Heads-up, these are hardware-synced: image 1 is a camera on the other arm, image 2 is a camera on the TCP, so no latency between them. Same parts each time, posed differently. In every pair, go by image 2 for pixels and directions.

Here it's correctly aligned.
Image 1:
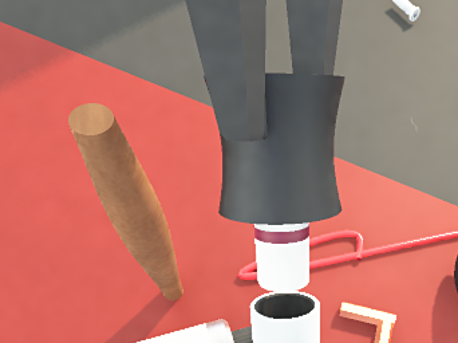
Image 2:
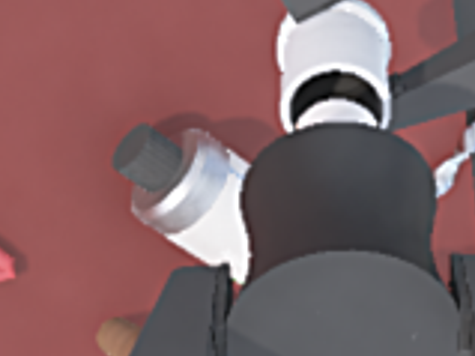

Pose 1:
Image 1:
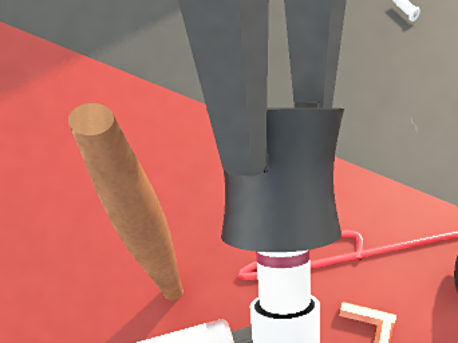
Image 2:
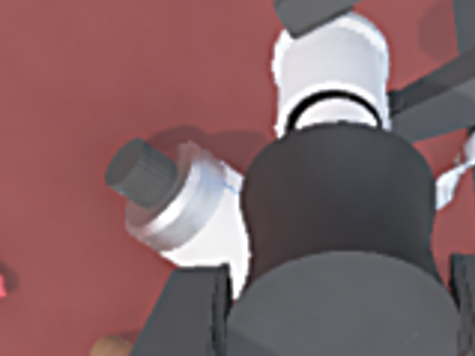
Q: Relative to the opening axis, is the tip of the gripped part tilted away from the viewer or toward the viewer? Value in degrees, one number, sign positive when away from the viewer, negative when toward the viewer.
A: -0.2

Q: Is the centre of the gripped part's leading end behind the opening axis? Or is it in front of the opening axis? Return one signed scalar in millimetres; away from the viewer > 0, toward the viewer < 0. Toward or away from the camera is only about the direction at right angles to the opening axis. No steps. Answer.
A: -0.4

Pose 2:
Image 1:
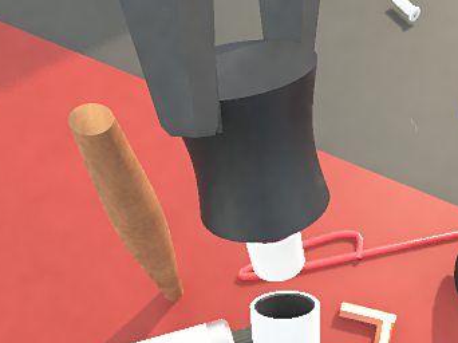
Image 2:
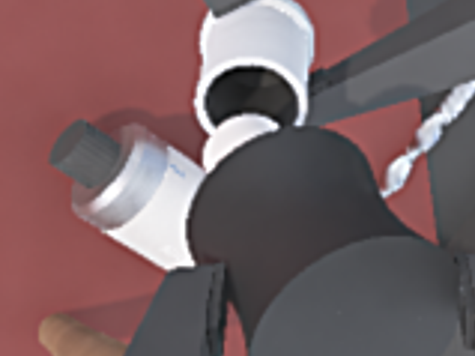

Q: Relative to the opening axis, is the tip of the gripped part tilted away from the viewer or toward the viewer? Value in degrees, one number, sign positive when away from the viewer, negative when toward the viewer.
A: 5.6

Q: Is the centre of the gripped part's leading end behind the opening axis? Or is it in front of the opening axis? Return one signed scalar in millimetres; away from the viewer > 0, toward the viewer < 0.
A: 2.0

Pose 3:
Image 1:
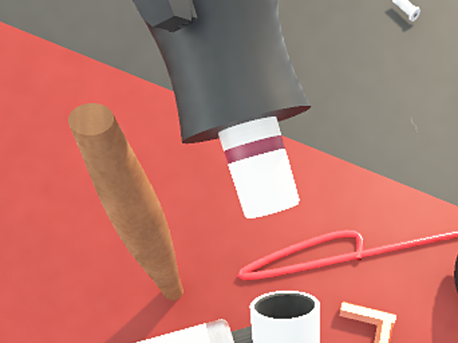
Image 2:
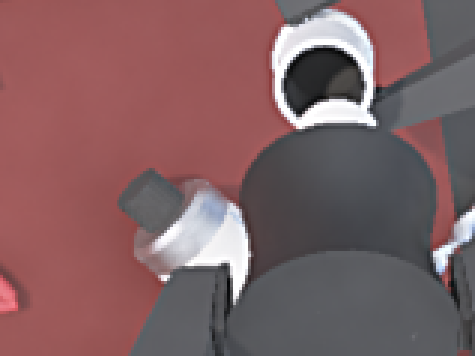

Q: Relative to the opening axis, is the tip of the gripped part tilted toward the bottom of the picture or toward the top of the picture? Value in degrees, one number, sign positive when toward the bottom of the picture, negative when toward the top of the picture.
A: -16.0

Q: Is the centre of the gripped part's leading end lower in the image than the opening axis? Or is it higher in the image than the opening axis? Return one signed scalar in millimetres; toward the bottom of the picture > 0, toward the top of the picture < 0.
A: 1.4

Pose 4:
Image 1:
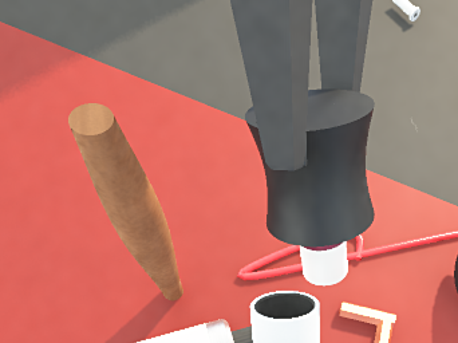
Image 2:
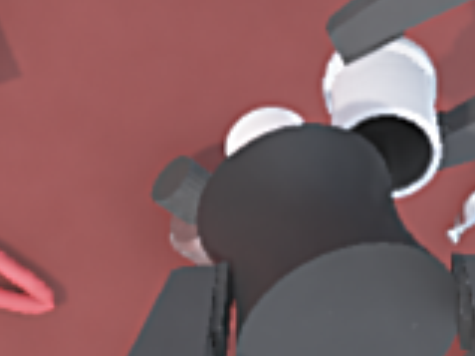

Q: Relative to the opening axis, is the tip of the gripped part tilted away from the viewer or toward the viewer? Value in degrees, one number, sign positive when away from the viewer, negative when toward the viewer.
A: 0.9

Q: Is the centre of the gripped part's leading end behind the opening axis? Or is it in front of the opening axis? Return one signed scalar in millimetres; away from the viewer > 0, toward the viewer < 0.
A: -4.9

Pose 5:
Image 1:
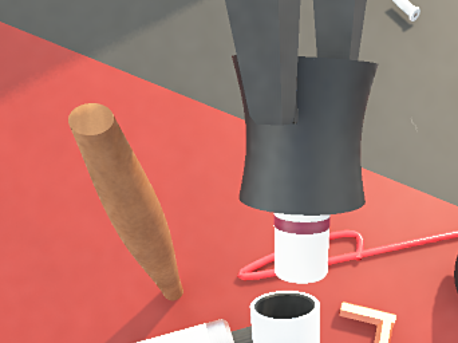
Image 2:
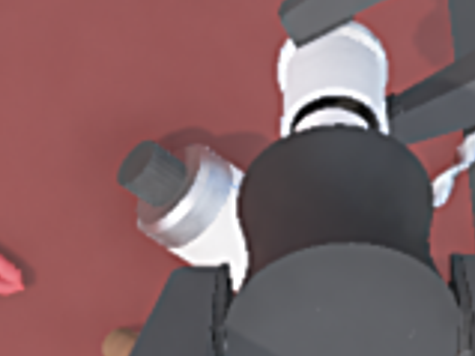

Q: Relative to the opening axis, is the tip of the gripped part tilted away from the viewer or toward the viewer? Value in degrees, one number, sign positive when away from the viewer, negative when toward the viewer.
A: 2.9

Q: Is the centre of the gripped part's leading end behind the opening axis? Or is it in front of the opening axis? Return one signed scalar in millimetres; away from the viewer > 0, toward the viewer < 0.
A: -5.4
